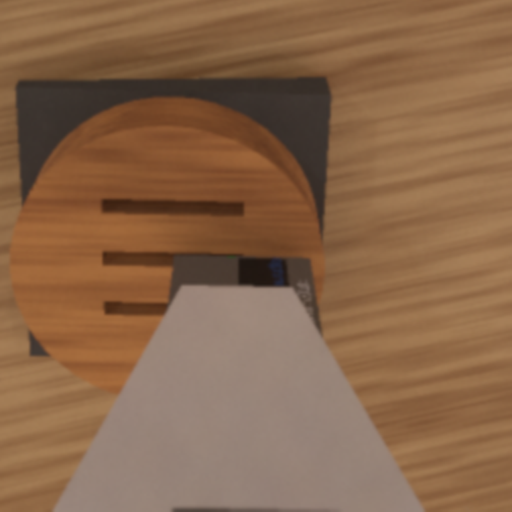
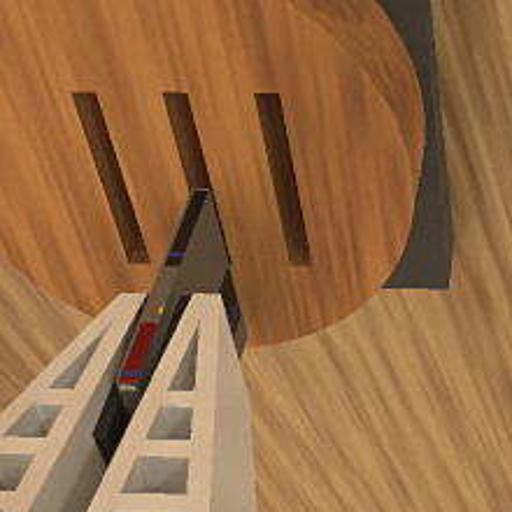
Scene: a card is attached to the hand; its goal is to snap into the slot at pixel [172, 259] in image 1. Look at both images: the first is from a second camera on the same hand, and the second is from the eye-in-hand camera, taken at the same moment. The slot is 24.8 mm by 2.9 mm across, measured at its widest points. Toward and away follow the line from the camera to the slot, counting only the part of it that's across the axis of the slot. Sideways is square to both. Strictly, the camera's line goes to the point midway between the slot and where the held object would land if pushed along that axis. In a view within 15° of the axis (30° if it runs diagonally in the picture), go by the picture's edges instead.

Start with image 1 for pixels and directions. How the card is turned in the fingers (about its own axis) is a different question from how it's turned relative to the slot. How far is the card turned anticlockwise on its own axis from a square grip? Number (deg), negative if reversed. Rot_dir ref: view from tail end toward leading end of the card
0
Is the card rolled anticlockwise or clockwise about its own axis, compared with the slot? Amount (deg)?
0 degrees
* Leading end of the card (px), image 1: (242, 260)
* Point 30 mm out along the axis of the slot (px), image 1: (156, 374)
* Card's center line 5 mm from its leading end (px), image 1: (242, 276)
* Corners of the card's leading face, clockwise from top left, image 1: (174, 254), (310, 257), (309, 267), (174, 264)
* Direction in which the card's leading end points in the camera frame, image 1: [0.00, -0.29, 0.96]
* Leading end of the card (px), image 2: (222, 265)
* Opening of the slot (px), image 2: (199, 184)
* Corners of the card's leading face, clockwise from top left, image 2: (192, 187), (209, 187), (248, 334), (232, 334)
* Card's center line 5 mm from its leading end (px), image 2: (212, 291)
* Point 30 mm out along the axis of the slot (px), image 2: (129, 363)
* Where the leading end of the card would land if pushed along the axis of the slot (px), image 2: (222, 264)
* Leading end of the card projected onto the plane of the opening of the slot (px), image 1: (242, 260)
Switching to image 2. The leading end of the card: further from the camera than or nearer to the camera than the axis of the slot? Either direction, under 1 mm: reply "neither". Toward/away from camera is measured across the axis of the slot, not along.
Further
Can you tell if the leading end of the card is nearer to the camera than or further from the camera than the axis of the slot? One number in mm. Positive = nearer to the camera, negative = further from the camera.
-10.9
